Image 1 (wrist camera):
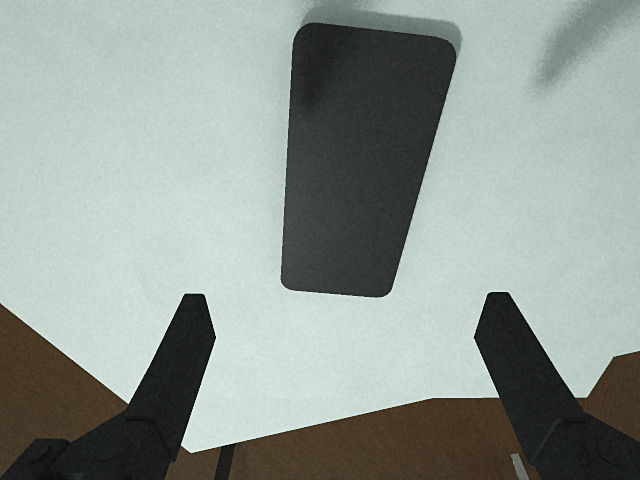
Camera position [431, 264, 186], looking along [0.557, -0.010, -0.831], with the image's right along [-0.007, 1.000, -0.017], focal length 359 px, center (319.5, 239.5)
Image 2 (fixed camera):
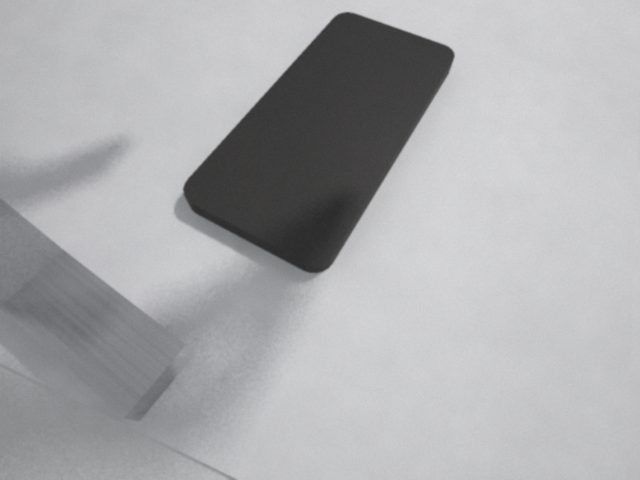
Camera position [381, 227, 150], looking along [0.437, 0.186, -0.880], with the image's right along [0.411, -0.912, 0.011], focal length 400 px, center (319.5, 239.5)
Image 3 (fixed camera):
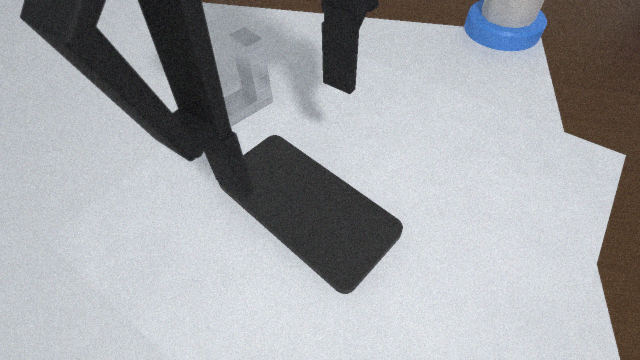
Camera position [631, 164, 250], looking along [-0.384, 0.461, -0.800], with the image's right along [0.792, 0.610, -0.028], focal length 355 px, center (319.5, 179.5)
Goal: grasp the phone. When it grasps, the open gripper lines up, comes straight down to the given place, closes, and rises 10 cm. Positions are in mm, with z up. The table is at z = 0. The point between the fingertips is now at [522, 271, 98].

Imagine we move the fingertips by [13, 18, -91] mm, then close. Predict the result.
A finger hits the phone on the way in.

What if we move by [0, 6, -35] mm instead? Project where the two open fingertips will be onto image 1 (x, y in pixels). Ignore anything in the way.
[245, 257] and [463, 255]

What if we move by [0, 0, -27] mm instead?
[228, 268] and [456, 266]
